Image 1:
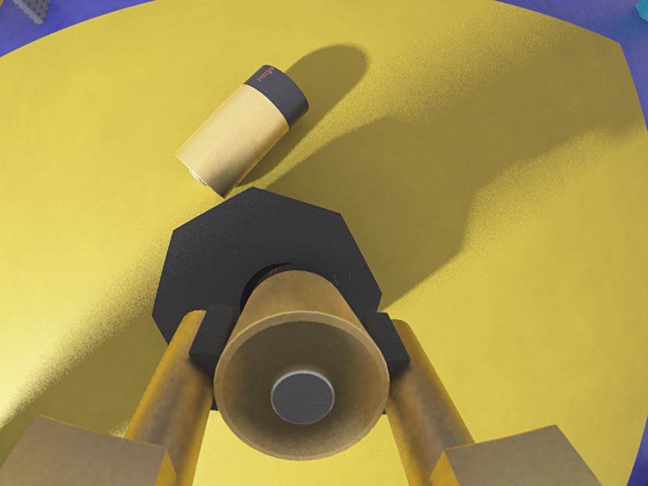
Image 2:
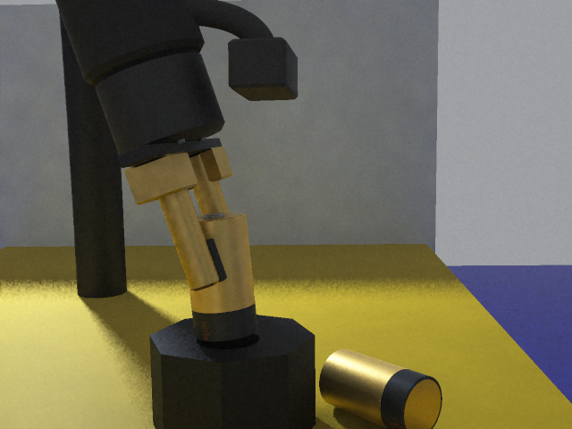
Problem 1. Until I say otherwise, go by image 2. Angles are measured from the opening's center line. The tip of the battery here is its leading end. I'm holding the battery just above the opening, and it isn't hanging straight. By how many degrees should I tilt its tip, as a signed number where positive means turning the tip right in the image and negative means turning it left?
-5°
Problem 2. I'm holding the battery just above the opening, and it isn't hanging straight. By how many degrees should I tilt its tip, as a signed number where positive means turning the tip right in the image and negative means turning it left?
-5°
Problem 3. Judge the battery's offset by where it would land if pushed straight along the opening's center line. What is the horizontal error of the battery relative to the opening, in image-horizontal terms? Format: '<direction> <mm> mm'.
left 1 mm
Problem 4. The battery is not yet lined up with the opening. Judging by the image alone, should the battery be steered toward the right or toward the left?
Toward the right
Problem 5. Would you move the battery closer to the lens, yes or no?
No
